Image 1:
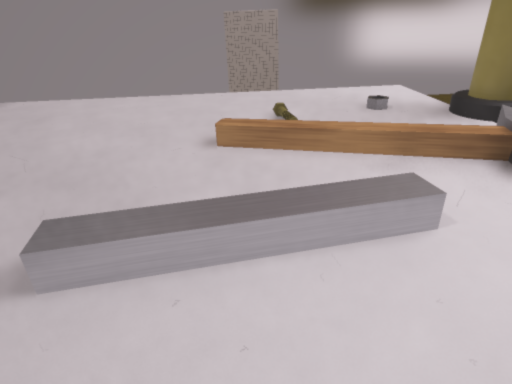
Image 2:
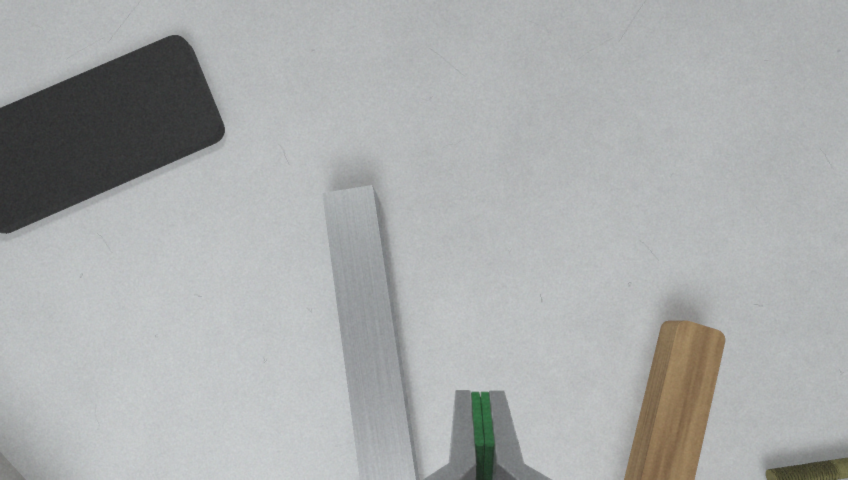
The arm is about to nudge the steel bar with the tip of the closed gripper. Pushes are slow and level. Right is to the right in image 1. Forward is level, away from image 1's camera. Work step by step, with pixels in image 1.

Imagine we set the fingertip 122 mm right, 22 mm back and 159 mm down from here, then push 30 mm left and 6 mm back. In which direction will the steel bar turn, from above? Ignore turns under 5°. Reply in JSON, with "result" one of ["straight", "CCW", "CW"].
Center of mass: [251, 224]
Path: [448, 202] to [402, 209]
The line of the push goes through the center of mass.
That leaves almost no lever to turn it.
Answer: {"result": "straight"}
